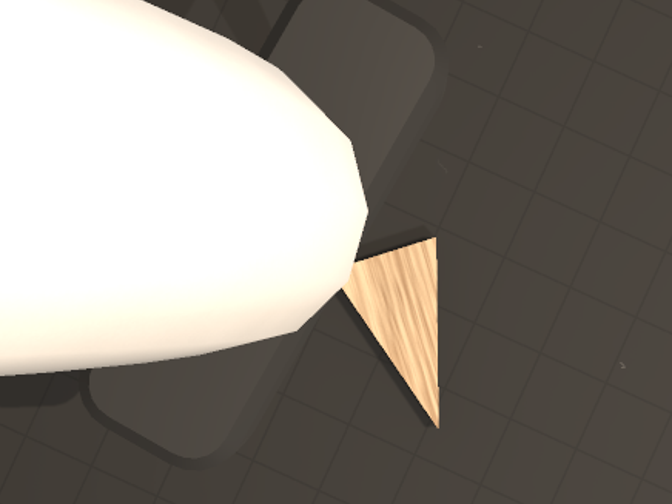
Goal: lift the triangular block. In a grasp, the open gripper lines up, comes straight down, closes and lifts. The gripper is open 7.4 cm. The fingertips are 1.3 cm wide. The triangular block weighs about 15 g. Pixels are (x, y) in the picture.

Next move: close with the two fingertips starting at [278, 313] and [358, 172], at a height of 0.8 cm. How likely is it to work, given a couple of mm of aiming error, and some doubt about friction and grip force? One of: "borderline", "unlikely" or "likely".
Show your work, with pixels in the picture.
Way in: clear.
Between the pads: nothing. They close 0.4 cm to the side of it.
Answer: unlikely
